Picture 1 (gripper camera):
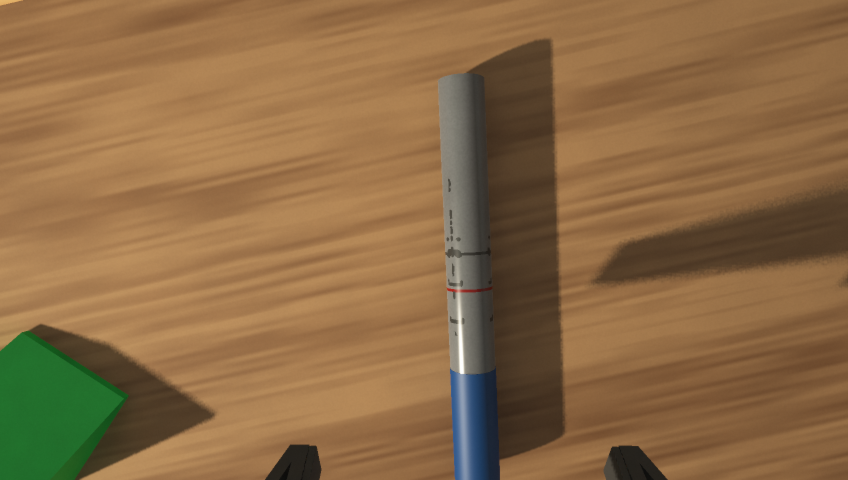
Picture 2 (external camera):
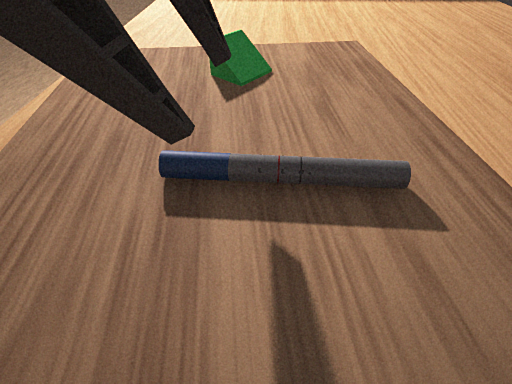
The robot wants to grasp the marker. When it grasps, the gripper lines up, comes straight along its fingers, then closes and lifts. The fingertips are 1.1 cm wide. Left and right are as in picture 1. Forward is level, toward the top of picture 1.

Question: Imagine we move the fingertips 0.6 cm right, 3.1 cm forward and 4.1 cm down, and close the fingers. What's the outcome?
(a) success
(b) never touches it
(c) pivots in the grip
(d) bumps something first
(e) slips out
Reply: a
